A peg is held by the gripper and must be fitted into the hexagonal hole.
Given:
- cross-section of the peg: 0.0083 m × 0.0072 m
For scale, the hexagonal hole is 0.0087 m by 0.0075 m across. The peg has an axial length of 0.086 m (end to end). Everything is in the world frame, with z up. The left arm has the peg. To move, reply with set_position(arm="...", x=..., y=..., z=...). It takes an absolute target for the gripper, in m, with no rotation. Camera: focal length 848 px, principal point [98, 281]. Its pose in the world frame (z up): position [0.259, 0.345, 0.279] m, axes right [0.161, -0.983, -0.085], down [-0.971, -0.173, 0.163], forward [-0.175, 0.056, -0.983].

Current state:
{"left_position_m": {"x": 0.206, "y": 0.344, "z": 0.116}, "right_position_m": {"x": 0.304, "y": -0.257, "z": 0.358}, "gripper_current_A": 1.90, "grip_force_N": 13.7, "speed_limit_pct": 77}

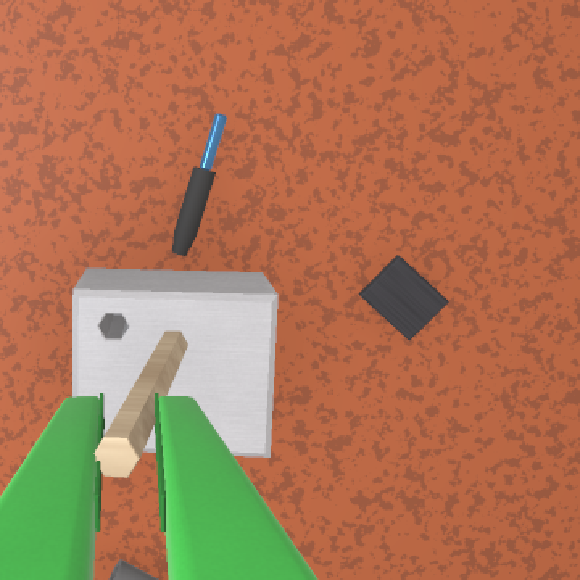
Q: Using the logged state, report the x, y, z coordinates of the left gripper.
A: {"x": 0.206, "y": 0.344, "z": 0.116}
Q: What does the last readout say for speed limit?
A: 77%
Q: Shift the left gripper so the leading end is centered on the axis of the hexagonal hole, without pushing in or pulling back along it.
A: set_position(arm="left", x=0.205, y=0.361, z=0.116)
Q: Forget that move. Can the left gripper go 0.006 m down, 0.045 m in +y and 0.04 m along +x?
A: set_position(arm="left", x=0.246, y=0.389, z=0.110)
